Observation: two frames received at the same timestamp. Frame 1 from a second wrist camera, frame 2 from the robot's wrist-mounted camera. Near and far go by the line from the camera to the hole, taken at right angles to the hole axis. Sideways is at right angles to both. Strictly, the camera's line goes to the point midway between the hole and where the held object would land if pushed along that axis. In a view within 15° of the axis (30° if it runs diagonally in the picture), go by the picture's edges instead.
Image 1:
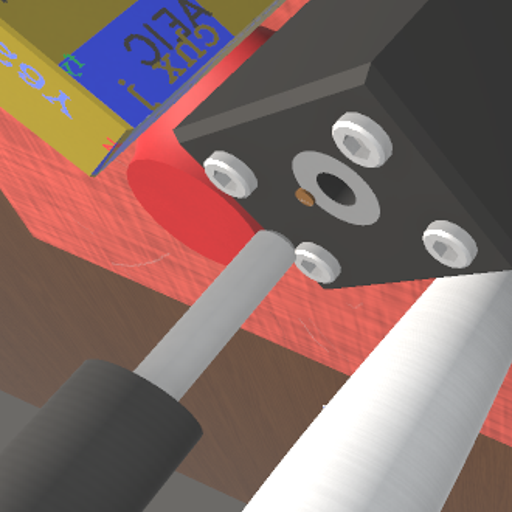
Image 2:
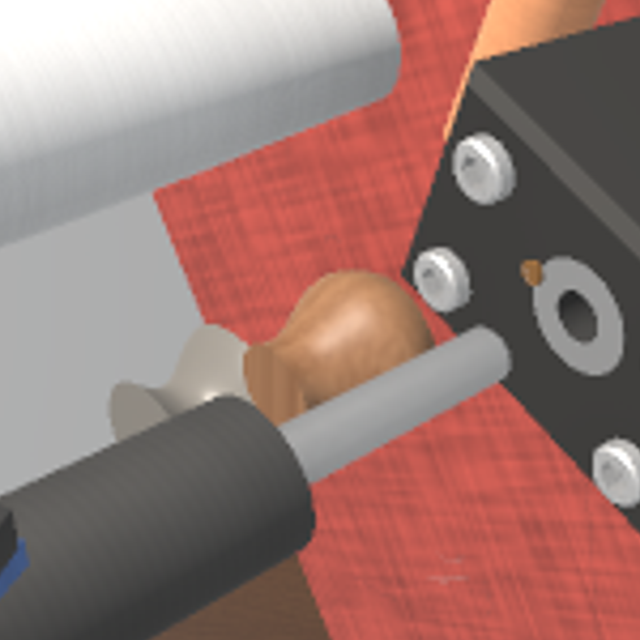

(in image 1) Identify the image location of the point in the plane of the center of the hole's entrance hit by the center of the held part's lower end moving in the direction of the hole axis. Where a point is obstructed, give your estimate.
[330, 184]

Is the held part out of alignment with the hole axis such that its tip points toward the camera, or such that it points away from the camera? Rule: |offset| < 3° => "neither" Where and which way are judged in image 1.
neither

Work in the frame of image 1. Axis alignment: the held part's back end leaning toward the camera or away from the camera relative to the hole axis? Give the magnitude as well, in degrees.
1° toward

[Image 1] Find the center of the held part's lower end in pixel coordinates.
[280, 242]

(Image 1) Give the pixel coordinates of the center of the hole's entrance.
[336, 189]

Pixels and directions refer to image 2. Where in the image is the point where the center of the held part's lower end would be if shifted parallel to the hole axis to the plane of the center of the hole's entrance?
[578, 308]

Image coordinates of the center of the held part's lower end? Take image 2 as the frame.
[495, 350]

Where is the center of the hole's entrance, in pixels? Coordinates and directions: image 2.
[577, 316]

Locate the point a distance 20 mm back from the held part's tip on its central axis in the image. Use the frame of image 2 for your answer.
[225, 491]

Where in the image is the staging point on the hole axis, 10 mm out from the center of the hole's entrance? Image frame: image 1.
[272, 264]

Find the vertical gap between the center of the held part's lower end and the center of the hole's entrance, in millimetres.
8
